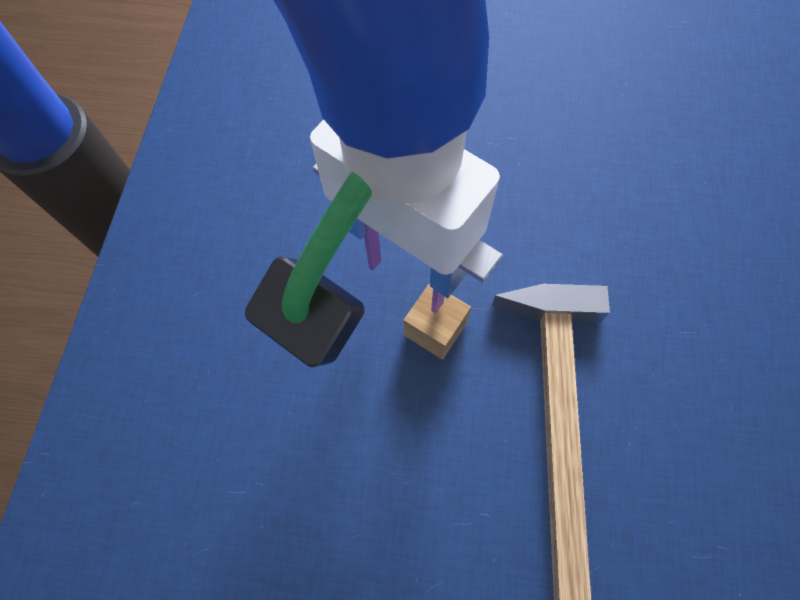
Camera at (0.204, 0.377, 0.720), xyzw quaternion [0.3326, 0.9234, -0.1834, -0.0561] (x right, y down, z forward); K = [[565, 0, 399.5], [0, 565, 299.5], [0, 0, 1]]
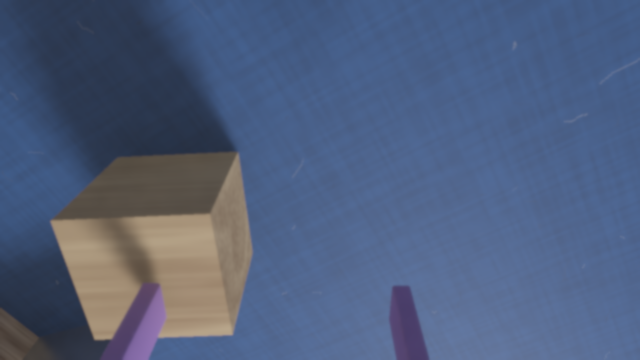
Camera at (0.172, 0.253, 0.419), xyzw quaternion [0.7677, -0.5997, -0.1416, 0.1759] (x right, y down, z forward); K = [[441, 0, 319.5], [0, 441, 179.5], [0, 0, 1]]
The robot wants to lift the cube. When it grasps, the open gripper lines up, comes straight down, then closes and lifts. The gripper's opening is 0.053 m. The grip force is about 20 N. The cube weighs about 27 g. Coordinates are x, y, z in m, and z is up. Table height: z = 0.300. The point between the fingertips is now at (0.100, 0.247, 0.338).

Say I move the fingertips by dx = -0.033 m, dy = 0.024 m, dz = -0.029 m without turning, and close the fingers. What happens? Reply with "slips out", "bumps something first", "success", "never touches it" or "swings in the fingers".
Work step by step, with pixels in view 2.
Open fingertips: (109, 299) and (273, 300)
Their height above the table: 0.009 m
Way in: clear.
Between the pads: nothing. They close 0.005 m to the side of it.
Answer: never touches it
